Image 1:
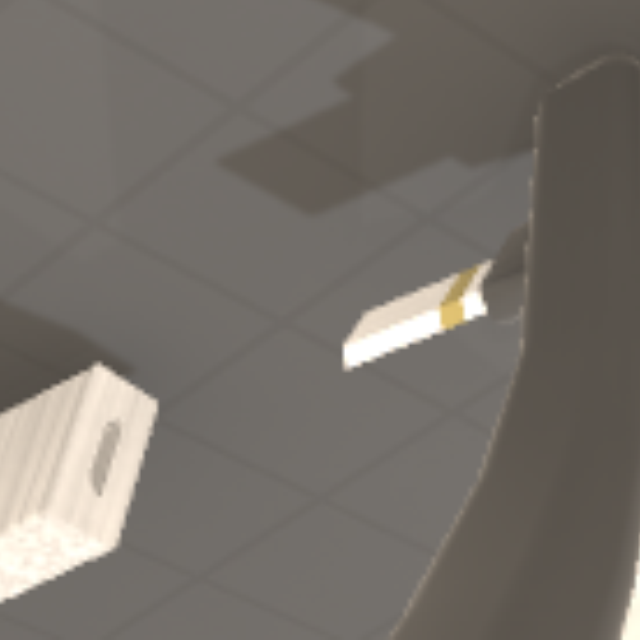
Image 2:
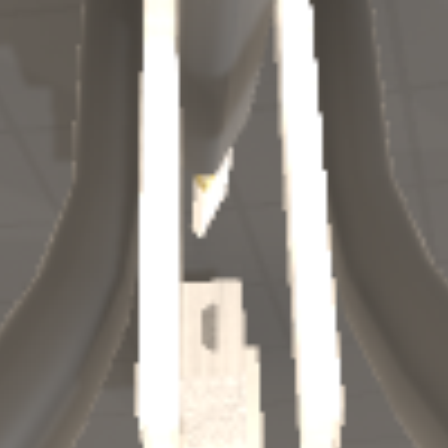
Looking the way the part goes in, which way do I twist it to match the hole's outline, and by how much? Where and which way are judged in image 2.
Counterclockwise, 26°

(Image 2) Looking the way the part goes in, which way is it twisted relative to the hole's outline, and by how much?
Clockwise, 26°

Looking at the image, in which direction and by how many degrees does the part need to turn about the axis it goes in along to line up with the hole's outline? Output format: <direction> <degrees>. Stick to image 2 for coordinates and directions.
counterclockwise 26

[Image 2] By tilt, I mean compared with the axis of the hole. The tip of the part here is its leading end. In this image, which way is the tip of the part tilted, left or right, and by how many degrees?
Left, 5 degrees

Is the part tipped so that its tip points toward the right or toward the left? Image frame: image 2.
Its tip points toward the left.
